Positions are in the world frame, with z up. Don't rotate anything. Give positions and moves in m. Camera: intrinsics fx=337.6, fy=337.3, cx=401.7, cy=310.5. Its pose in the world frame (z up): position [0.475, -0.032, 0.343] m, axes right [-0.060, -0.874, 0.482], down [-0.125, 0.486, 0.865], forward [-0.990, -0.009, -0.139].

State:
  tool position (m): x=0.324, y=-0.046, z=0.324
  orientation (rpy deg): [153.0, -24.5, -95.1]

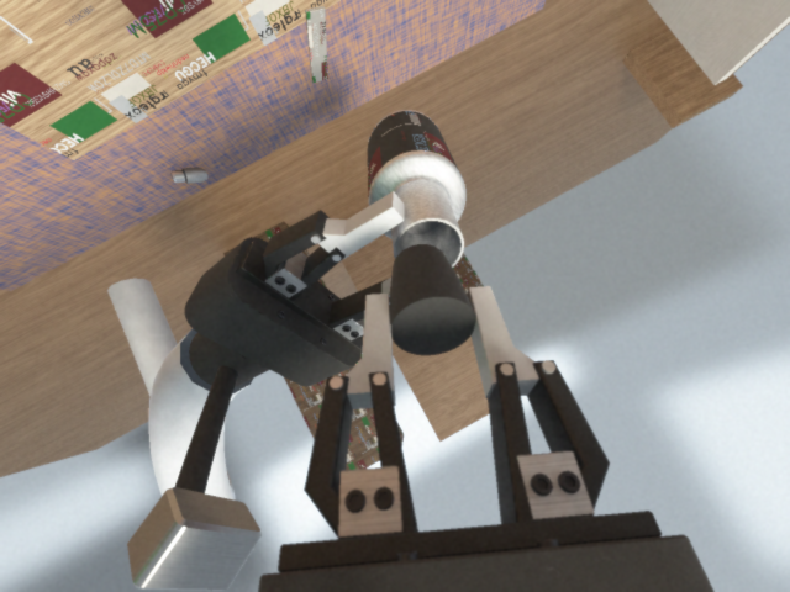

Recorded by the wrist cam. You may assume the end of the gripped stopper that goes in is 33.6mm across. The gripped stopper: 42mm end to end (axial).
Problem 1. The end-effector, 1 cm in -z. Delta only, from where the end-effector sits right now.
x=0.000, y=0.000, z=-0.010
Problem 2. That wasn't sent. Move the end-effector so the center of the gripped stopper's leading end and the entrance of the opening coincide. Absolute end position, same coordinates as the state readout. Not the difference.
x=0.320, y=-0.055, z=0.317
